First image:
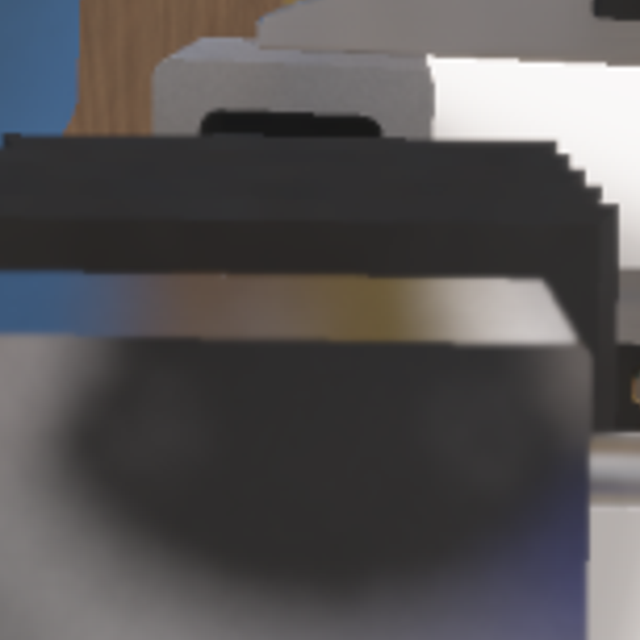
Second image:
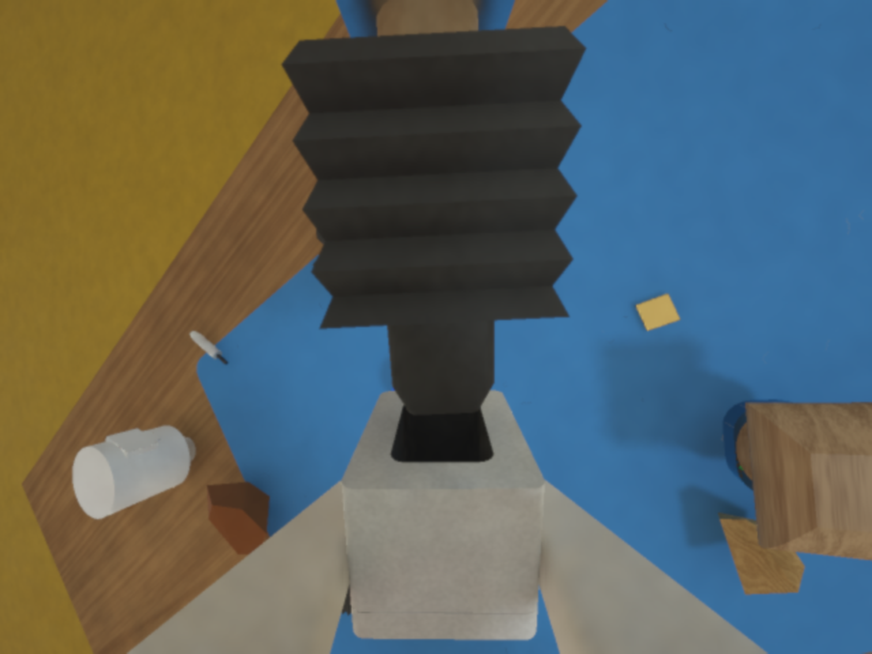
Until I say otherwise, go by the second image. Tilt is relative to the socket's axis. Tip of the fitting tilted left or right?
Right
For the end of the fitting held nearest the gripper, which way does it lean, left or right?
left
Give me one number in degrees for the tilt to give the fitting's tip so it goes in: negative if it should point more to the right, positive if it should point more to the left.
+2°
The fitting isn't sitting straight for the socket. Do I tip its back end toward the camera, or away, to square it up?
Away
